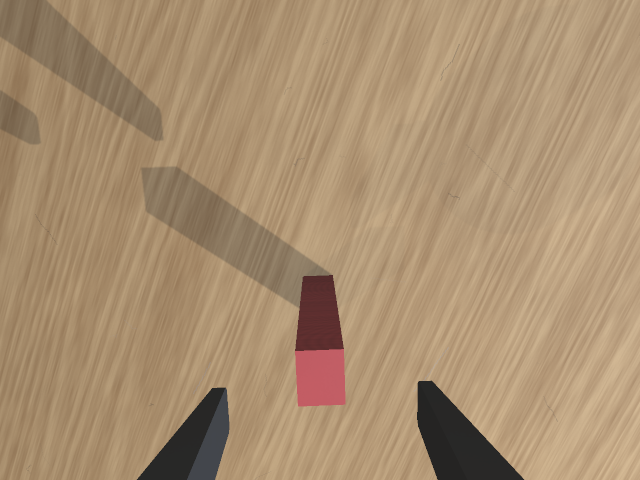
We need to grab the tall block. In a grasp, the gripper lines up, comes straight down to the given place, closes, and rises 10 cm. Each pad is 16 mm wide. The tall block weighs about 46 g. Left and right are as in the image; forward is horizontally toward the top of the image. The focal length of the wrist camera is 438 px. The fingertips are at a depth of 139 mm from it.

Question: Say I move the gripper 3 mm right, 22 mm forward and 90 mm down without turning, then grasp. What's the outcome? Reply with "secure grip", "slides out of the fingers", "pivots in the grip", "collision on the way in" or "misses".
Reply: misses

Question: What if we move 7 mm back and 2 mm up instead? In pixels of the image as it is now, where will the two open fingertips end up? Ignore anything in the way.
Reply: (227, 430) and (417, 424)

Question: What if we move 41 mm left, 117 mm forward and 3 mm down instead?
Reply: (63, 11) and (283, 5)

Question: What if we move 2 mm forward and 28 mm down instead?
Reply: (242, 362) and (400, 357)

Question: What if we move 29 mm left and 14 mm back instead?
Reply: (138, 446) and (324, 440)

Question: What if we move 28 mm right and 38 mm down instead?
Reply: (316, 354) and (465, 349)

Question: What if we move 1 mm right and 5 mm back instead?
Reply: (230, 421) and (418, 415)
